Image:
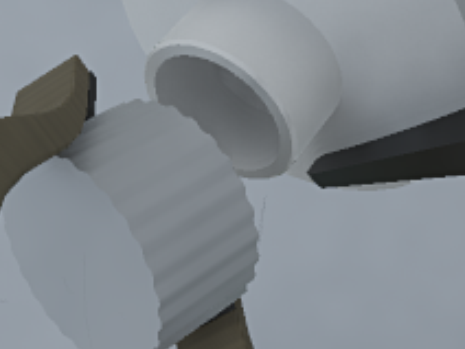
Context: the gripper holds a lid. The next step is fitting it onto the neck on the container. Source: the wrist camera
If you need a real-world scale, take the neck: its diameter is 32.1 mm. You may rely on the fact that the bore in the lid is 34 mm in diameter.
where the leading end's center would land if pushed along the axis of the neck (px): [230, 134]
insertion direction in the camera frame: [0.61, -0.67, 0.42]
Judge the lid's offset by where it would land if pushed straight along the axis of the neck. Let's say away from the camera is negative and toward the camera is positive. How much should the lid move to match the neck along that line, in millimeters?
+1.8 mm
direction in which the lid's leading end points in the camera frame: [0.74, -0.40, 0.54]
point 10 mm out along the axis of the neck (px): [183, 152]
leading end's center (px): [171, 205]
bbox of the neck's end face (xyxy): [144, 44, 291, 178]
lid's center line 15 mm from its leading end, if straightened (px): [118, 268]
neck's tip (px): [215, 114]
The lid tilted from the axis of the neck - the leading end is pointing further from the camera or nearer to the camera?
further
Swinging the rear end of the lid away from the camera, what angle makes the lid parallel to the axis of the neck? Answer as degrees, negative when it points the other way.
10.5
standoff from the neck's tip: 1.85 cm
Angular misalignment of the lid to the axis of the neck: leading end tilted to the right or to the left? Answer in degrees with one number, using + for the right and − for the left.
16.0
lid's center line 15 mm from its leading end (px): [105, 243]
